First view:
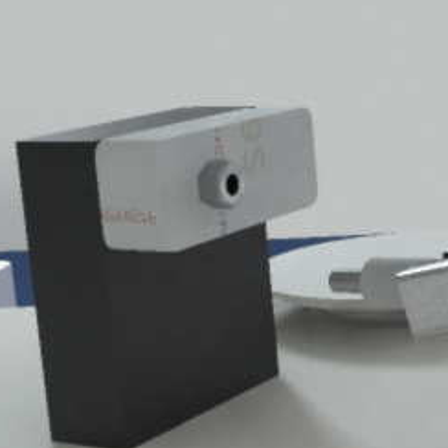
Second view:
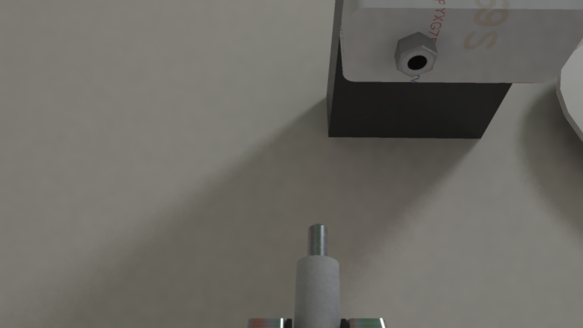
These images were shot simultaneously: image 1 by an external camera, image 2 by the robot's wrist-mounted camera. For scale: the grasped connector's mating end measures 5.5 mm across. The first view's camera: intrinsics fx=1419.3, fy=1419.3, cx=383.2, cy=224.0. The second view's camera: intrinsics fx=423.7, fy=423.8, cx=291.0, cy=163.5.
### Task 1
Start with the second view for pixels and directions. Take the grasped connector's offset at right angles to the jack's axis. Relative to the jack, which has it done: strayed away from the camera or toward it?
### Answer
away
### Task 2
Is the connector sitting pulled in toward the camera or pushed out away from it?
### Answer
Pushed out away from the camera, 8.7 mm.
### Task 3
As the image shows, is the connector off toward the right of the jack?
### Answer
No
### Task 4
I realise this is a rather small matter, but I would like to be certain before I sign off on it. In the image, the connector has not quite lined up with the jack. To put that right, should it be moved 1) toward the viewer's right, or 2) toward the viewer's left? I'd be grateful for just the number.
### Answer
1
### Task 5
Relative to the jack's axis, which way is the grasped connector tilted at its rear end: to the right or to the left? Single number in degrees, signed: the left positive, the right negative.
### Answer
1
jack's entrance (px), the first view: (232, 184)
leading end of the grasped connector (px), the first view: (332, 280)
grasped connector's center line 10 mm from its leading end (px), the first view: (369, 281)
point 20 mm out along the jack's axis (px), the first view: (295, 186)
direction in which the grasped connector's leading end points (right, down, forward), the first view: [-0.85, 0.00, 0.53]
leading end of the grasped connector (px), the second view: (318, 227)
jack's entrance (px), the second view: (417, 62)
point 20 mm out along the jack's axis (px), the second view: (428, 110)
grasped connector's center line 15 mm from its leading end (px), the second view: (317, 279)
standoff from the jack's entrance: 48.9 mm
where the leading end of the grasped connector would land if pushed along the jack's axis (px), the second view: (314, 98)
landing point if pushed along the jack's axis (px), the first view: (164, 270)
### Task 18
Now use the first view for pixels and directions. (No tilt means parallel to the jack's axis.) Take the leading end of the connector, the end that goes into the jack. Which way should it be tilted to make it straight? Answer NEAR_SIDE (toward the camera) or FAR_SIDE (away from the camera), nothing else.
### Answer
NEAR_SIDE
